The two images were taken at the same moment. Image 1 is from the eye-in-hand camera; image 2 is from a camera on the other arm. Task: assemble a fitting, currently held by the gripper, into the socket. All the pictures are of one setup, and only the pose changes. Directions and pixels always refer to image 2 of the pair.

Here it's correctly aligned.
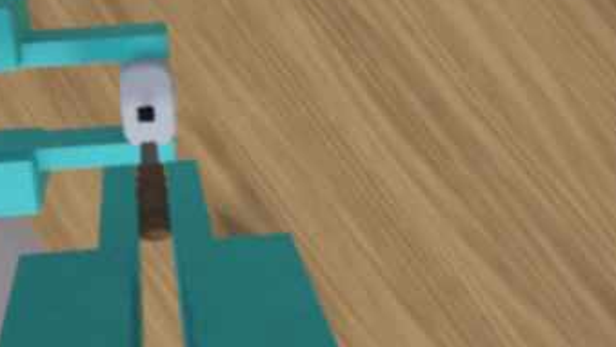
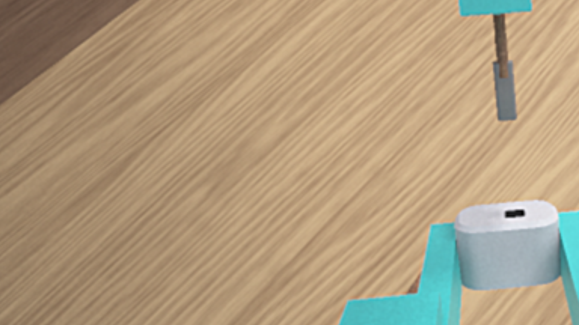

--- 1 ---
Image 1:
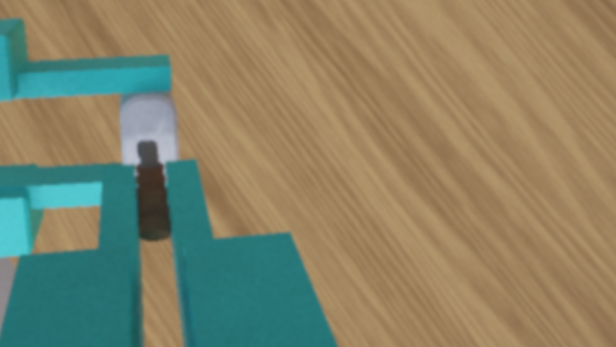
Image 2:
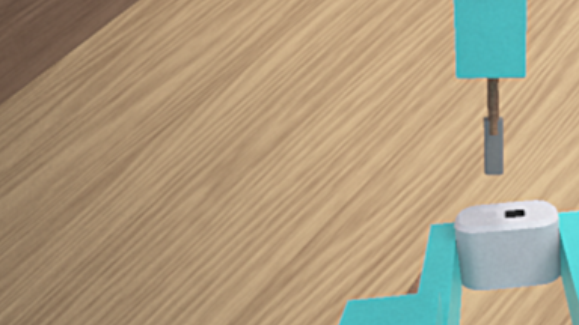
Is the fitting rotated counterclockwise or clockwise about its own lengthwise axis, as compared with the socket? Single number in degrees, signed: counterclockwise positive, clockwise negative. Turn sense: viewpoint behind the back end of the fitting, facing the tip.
0
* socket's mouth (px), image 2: [514, 213]
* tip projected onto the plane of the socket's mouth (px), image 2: [497, 214]
